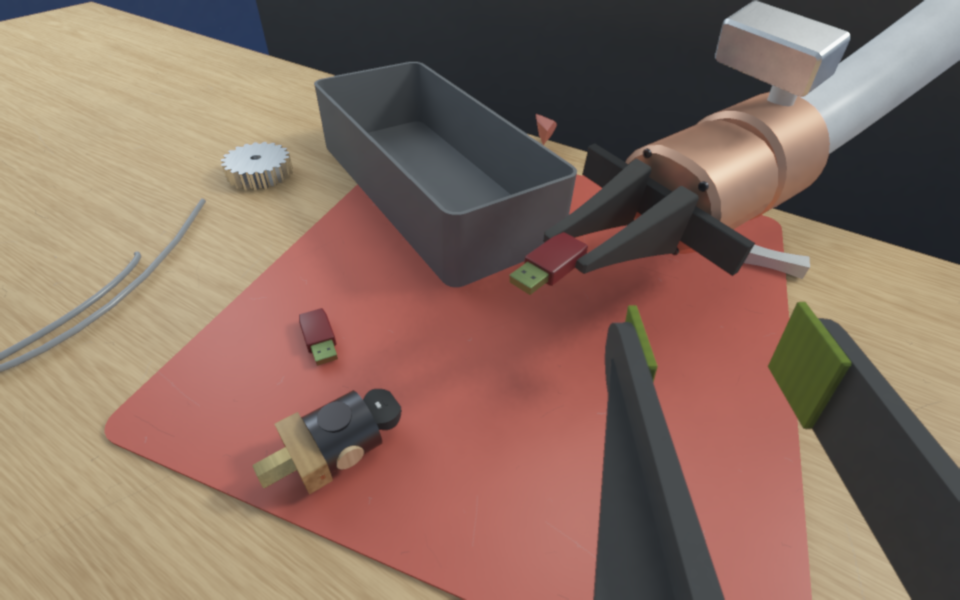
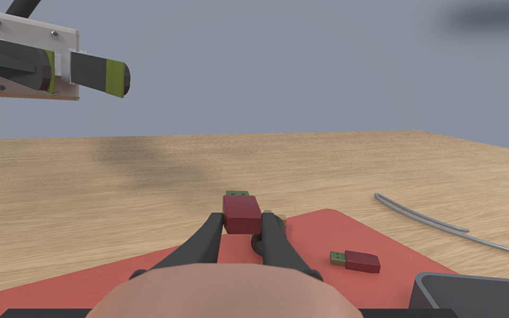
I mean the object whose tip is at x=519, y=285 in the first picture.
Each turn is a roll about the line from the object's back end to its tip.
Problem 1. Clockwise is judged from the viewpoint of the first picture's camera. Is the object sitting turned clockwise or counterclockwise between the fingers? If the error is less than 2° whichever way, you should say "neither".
counterclockwise

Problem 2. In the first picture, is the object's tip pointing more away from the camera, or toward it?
toward

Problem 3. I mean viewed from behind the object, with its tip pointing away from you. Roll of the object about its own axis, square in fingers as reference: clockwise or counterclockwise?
clockwise

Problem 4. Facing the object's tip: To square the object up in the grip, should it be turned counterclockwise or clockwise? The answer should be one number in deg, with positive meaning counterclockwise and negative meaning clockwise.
-5
